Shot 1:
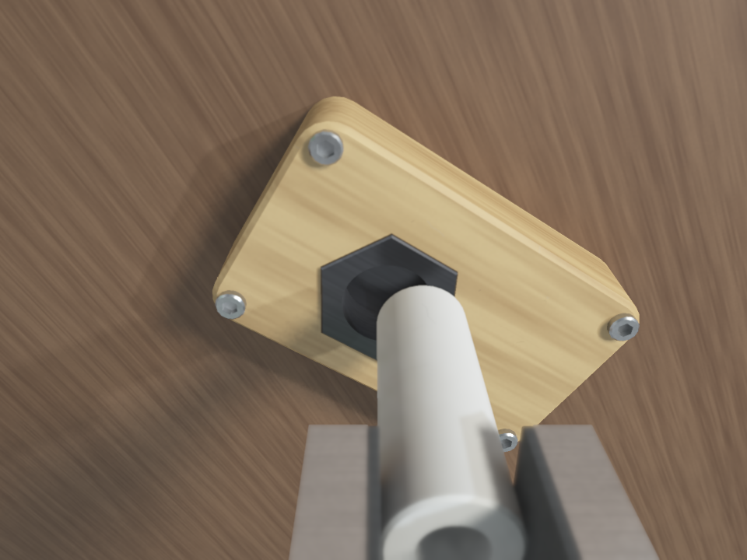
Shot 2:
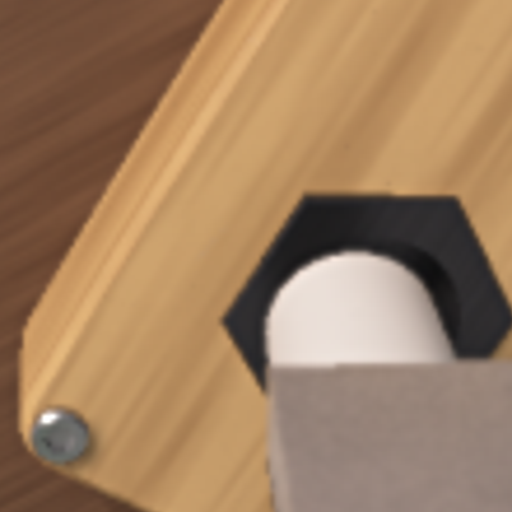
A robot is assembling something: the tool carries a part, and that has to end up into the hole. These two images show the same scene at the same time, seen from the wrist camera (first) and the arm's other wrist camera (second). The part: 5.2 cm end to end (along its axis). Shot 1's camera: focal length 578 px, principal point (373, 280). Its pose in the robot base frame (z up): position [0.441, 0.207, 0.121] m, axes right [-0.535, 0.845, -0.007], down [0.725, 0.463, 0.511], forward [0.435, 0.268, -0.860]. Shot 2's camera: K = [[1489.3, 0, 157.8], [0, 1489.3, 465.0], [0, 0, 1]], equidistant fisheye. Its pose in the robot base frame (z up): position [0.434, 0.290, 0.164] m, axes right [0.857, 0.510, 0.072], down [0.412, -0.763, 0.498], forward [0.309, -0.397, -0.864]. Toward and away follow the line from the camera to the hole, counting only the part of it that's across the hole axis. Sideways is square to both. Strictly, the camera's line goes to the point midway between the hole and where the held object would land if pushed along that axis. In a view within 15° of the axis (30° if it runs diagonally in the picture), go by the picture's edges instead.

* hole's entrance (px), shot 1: (387, 305)
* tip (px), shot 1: (421, 325)
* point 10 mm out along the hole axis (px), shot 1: (388, 330)
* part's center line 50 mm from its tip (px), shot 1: (451, 536)
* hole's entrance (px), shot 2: (373, 322)
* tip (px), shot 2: (352, 333)
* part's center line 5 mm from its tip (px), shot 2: (358, 354)
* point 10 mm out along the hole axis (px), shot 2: (391, 360)
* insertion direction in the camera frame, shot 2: [-0.07, -0.50, 0.86]
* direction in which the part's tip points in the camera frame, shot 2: [0.00, -0.50, 0.87]
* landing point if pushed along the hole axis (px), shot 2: (325, 273)
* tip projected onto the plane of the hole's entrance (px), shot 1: (416, 283)

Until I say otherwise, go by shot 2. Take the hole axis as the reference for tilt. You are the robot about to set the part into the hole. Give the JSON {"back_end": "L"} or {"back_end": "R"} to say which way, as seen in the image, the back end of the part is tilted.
{"back_end": "L"}

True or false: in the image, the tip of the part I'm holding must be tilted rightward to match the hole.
False

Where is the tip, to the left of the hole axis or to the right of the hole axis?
left

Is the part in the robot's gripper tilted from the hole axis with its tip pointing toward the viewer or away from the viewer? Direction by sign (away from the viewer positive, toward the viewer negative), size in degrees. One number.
2

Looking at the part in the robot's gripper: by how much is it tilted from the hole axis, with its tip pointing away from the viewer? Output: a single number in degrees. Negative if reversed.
2

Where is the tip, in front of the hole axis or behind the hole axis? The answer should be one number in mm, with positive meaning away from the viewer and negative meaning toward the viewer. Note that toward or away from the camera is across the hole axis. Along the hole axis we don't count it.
-8.3
